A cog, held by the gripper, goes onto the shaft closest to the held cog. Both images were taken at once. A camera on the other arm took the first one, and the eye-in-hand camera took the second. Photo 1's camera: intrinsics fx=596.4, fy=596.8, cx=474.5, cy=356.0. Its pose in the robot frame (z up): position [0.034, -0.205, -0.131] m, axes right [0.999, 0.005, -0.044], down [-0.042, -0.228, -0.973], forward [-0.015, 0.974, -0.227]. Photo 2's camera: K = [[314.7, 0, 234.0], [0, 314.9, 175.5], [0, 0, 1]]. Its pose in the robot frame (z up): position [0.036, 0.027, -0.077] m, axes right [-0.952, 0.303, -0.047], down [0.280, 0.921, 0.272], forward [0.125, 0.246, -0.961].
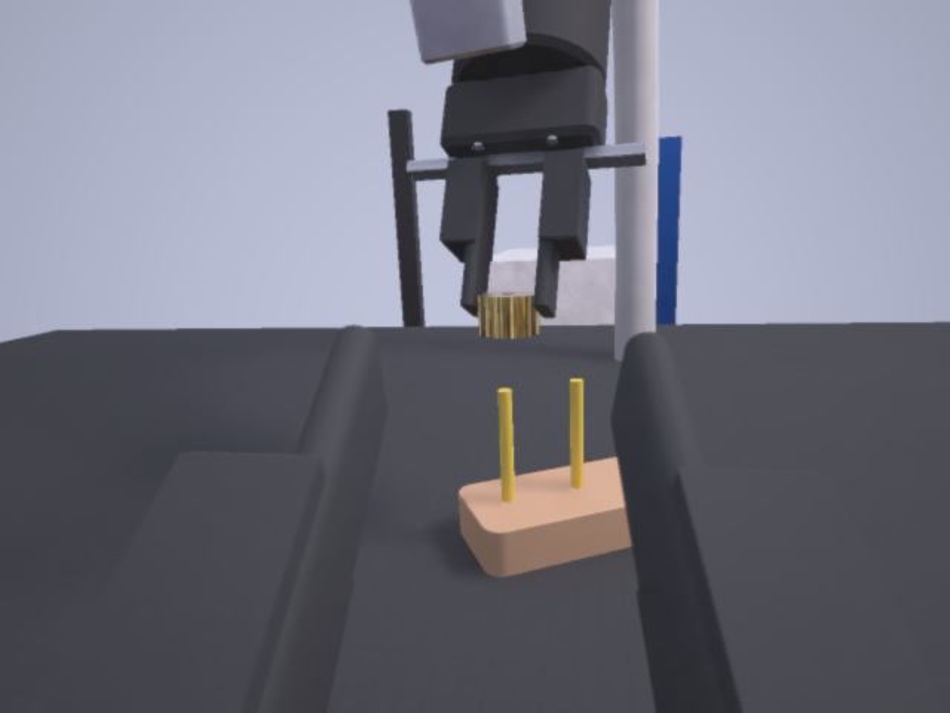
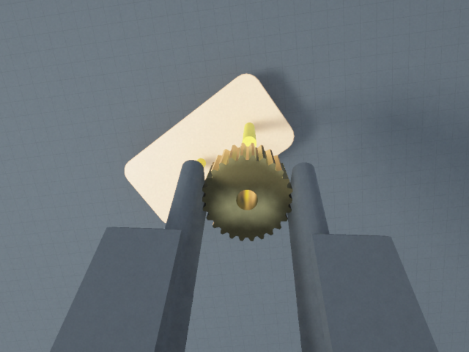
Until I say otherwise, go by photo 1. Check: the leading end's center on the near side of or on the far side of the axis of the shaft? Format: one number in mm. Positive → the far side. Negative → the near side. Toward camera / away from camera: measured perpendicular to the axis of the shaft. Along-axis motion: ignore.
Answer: 8
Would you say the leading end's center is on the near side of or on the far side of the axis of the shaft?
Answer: far side
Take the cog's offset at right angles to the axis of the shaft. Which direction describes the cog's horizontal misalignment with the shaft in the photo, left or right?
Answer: Right
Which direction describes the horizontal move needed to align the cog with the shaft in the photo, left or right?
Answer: Left
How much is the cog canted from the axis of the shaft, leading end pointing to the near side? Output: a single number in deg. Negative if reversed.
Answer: 2
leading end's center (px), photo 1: (509, 333)
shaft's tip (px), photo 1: (504, 390)
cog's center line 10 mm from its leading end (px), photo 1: (508, 311)
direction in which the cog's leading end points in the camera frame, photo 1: [0.03, 0.98, 0.20]
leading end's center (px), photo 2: (247, 181)
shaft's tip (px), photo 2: (249, 143)
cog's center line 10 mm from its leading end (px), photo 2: (247, 191)
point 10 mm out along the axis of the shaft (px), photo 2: (249, 148)
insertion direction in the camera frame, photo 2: [0.05, -0.27, 0.96]
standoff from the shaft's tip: 24 mm
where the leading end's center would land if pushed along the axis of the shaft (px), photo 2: (247, 164)
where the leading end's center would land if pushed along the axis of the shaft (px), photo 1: (510, 384)
